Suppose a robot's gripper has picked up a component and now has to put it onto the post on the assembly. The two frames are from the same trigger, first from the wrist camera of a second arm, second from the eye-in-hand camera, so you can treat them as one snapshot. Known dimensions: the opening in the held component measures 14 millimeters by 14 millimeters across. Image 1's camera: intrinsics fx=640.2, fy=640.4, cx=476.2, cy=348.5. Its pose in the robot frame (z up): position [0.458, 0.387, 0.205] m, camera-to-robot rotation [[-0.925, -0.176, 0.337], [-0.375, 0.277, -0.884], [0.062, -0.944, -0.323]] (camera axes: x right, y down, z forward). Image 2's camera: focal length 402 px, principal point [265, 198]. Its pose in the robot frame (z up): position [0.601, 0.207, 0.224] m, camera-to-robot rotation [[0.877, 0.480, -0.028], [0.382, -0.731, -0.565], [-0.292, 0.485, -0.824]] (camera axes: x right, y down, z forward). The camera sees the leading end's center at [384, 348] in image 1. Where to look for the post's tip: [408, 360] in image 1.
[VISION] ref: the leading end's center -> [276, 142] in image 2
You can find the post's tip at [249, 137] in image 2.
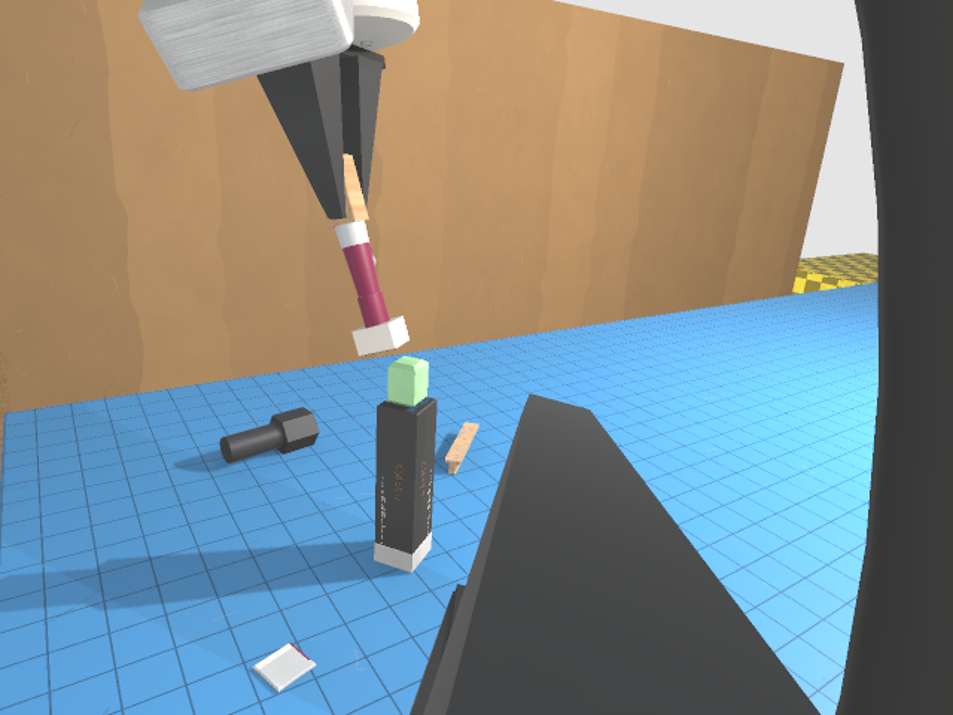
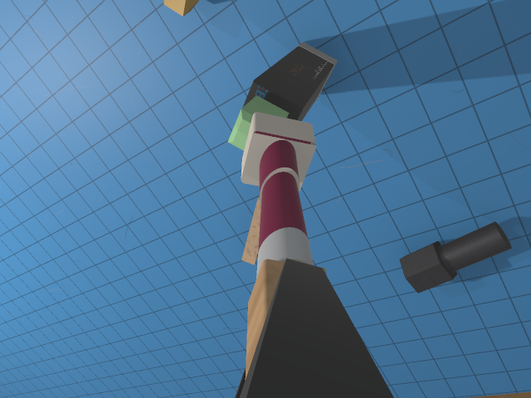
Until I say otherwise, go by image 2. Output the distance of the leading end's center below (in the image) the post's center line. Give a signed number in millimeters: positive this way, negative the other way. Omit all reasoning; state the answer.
-1.7
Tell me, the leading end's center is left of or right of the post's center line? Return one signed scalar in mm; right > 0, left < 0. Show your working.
Leading end at [276, 142], post at [249, 137]
Gap along the axis ≈ 6.0 mm
Pushed straight on, it lands at [281, 136]
Its miss has a component of 31.6 px right
Scale that way ≈ 2.93 px/mm
Offset = 31.6 / 2.93 = 10.8 mm
Answer: 10.8
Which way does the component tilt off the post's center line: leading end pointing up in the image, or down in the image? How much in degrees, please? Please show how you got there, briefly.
Leading end at [276, 142]
30 mm back along its center line: [280, 205]
If it were straight, that would be at [243, 187]
The difference has a component of 16.1 px down in the image
At about 3.42 px/mm, that's 16.1 / 3.42 = 4.7 mm
Its back end leans asin(4.7 / 30) = 9° that way, so its leading end points up in the image
Answer: 9° up
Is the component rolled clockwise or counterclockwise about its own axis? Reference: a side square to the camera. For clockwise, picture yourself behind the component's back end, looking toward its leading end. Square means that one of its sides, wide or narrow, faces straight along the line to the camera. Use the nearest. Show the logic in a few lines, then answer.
Across its leading end, its midline runs from [247, 137] to [304, 148]
Square to the camera, that would run from [246, 144] to [305, 140]
So it's rolled about 18° clockwise
Answer: Clockwise
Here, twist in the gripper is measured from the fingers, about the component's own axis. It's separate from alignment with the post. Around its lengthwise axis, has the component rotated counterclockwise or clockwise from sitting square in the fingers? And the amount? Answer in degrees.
1° counterclockwise
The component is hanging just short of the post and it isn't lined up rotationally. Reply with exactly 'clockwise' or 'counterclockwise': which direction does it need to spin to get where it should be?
clockwise
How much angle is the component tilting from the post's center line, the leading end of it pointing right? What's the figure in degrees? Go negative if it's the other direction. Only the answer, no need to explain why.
-17
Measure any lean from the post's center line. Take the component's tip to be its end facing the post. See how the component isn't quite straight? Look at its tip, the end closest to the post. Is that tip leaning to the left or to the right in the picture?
Left
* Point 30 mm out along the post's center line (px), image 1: [410, 296]
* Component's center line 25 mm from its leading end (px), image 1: [369, 293]
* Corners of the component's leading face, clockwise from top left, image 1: [357, 357], [374, 347], [410, 339], [395, 348]
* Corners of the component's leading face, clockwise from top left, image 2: [253, 110], [313, 123], [296, 171], [241, 161]
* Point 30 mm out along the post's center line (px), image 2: [214, 177]
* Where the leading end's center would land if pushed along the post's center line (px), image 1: [384, 360]
